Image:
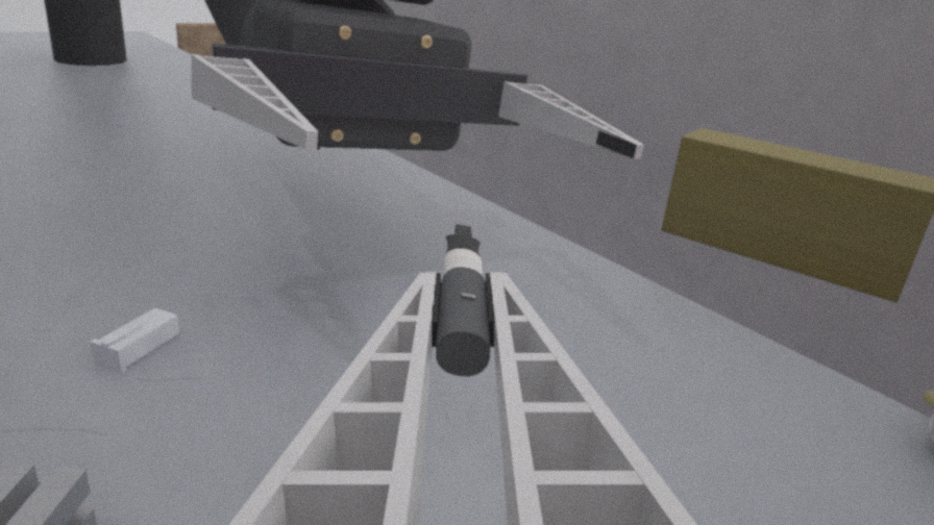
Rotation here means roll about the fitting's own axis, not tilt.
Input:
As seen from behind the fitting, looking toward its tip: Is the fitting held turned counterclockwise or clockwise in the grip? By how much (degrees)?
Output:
clockwise, 11.4°

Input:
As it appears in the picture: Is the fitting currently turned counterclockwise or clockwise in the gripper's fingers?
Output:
clockwise

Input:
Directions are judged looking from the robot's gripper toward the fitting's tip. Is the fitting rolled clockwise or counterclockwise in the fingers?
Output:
clockwise
